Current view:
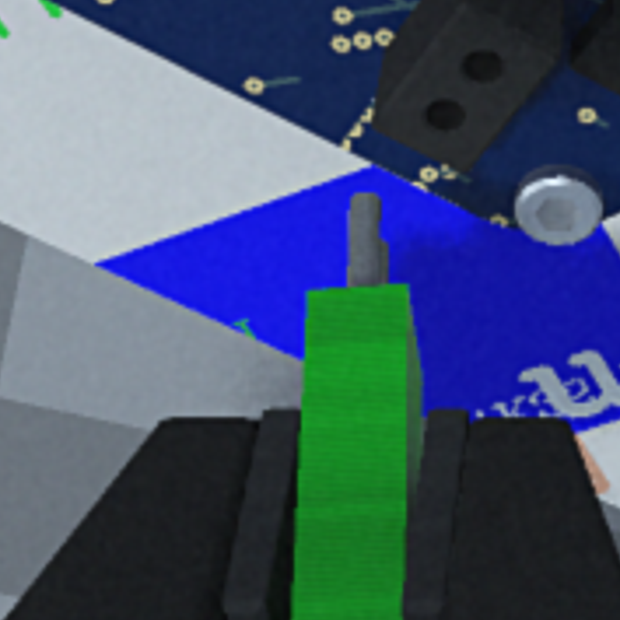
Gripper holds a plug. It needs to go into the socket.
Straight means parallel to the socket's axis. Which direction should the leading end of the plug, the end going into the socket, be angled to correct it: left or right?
right
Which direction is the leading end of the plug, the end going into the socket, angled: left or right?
left
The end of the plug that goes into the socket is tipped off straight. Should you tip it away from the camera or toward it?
away
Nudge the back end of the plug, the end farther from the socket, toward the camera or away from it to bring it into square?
Toward the camera
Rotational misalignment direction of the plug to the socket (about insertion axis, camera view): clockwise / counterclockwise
counterclockwise
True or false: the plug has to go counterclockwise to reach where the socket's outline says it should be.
False.
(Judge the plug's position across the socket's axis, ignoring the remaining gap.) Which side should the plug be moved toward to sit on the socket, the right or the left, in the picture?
right
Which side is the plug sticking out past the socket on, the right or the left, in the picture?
left
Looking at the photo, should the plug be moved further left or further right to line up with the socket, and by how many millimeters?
Further right, 4.9 mm
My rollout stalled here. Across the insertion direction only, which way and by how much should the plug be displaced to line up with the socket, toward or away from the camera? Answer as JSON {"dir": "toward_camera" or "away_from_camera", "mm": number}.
{"dir": "toward_camera", "mm": 2.7}
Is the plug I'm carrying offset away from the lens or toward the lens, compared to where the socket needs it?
It's offset away from the lens.
